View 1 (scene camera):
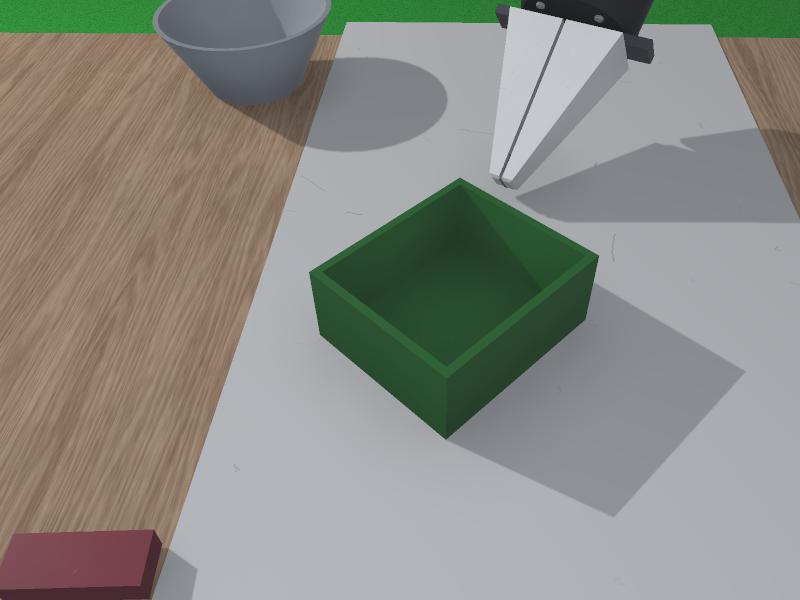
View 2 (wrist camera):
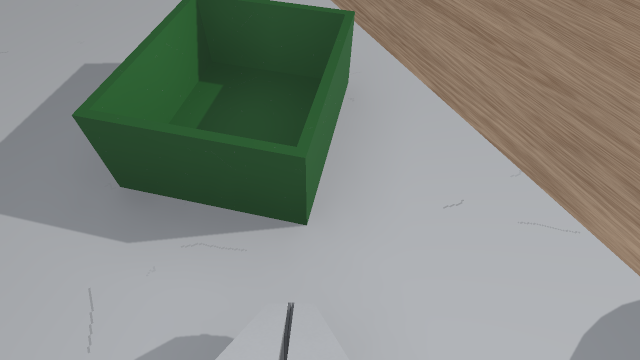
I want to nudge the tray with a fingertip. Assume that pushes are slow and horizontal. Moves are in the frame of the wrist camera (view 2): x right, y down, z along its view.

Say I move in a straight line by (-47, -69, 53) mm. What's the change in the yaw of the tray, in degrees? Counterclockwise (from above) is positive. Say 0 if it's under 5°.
-17

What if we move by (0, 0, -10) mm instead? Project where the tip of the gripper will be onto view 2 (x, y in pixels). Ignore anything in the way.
(288, 336)
